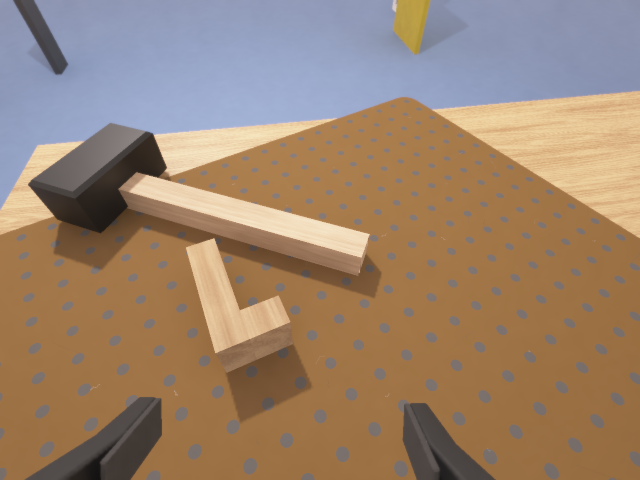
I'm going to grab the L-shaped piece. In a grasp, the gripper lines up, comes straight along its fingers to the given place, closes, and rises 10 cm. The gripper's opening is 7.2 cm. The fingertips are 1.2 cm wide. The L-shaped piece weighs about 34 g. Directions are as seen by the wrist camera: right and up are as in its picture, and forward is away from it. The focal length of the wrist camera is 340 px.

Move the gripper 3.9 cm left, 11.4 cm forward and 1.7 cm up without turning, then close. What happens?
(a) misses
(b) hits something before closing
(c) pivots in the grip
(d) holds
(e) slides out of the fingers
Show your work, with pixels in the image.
Open fingertips: (183, 296) and (297, 298)
Their height above the table: 1.5 cm
Way in: clear.
The fingers overlap it by 2.7 cm from their tips.
Width at the pads: 5.6 cm
Once gripped, the pads press on it head-on.
Weight: about 34 g
Center of mass: (230, 307)
The pads can hold that.
Answer: d

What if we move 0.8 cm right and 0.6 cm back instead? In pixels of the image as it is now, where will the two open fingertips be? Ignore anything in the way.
(181, 427) and (437, 432)

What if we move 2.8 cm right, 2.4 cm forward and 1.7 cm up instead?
(266, 335) and (461, 339)

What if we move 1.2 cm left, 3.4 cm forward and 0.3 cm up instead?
(170, 365) and (352, 369)

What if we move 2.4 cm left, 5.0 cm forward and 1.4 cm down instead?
(161, 388) and (322, 391)

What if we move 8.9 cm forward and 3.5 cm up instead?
(235, 271) and (364, 274)

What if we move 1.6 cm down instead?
(162, 469) and (403, 474)

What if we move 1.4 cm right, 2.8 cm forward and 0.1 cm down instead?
(232, 380) and (422, 384)
